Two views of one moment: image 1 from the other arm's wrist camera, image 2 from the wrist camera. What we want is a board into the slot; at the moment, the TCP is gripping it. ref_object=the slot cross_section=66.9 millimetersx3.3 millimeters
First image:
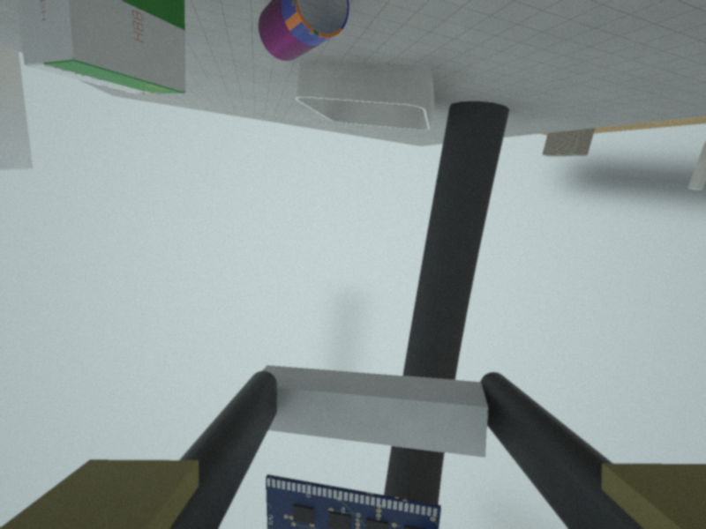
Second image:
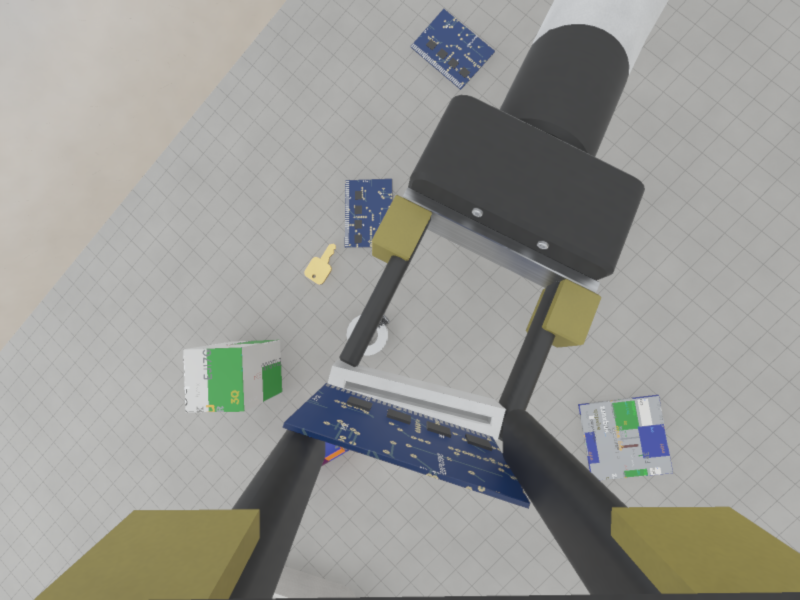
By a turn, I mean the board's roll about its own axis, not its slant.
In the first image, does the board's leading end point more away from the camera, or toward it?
Toward
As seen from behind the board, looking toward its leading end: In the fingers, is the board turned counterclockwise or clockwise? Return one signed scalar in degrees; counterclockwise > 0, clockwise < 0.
-17
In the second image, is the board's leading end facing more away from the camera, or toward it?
Away
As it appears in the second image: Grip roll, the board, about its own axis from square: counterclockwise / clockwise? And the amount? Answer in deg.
Clockwise, 17°
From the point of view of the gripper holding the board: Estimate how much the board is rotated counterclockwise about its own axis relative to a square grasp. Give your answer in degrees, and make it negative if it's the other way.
-17
